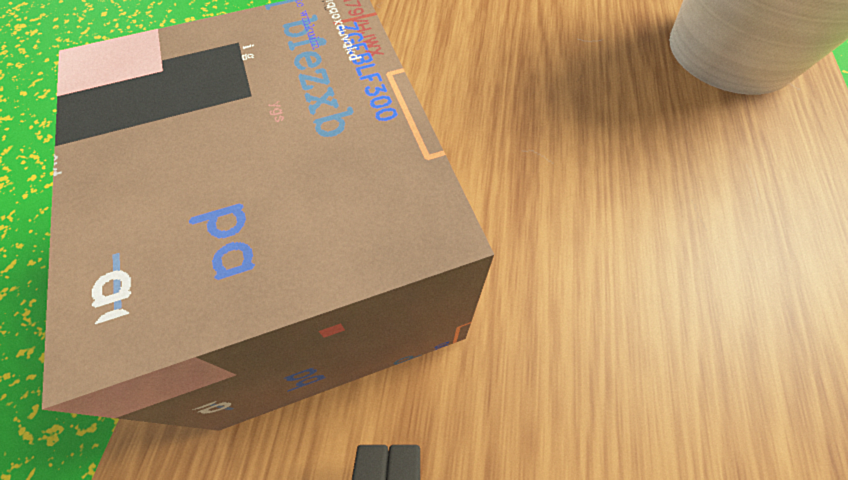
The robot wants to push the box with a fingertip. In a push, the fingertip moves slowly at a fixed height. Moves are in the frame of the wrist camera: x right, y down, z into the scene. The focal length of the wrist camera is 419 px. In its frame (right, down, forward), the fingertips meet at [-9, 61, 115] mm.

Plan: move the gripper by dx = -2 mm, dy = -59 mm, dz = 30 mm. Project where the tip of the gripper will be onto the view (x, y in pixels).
[391, 245]

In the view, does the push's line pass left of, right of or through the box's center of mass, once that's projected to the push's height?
Right of it

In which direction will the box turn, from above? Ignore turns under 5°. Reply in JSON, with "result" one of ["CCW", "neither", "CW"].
{"result": "CCW"}

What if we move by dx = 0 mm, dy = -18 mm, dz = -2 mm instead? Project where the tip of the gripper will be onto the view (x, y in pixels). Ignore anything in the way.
[388, 401]

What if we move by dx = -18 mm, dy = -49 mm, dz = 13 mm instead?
[333, 281]
